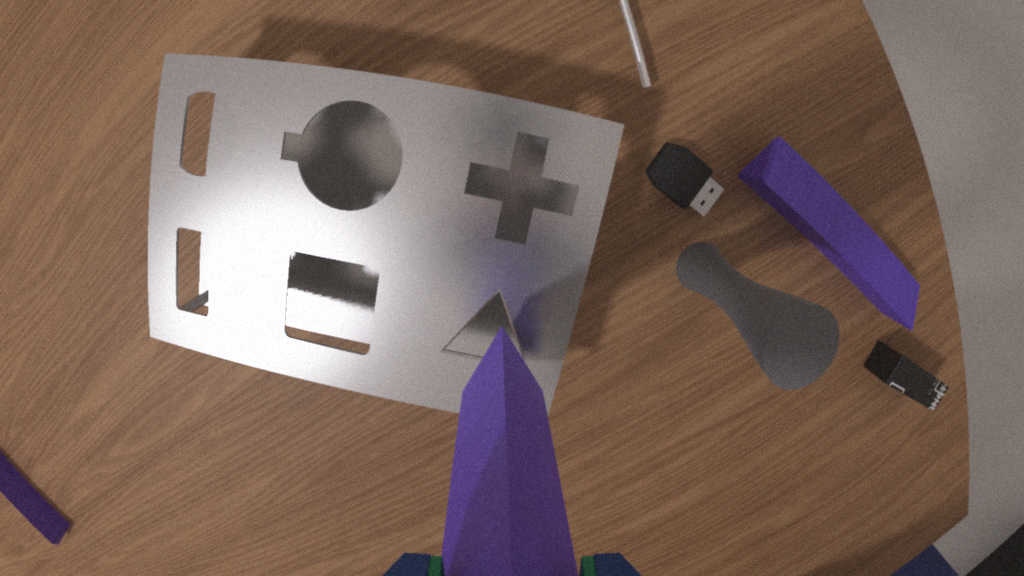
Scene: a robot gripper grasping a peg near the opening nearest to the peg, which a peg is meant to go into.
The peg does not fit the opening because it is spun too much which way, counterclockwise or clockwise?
counterclockwise
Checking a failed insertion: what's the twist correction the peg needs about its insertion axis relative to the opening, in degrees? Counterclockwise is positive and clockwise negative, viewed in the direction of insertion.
-12°
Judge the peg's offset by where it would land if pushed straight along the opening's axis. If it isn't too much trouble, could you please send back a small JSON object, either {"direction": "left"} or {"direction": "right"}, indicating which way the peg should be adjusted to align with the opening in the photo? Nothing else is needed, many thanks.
{"direction": "left"}
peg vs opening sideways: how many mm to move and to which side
5 mm, left
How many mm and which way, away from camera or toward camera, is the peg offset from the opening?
5 mm away from the camera.
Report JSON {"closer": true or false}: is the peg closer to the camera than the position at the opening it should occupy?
{"closer": false}
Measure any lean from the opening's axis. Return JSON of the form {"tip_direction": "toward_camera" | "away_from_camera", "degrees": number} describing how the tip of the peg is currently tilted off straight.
{"tip_direction": "away_from_camera", "degrees": 3}
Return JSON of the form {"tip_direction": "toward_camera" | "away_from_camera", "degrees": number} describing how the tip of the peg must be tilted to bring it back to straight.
{"tip_direction": "toward_camera", "degrees": 3}
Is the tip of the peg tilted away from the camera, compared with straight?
Yes
